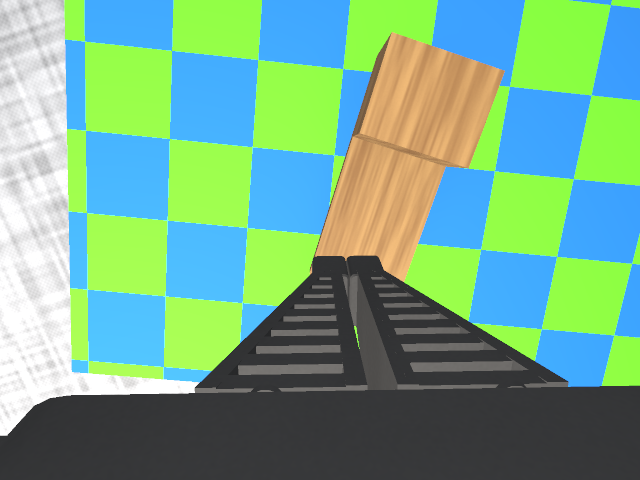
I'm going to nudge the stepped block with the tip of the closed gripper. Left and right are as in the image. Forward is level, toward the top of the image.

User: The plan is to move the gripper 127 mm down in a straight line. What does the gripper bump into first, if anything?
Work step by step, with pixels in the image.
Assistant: Path of the gripper's tip: (345, 279) to (330, 221)
Height above the table: 134 mm to 6 mm
After 123 mm, a finger hits the stepped block at (345, 235).
Answer: The stepped block
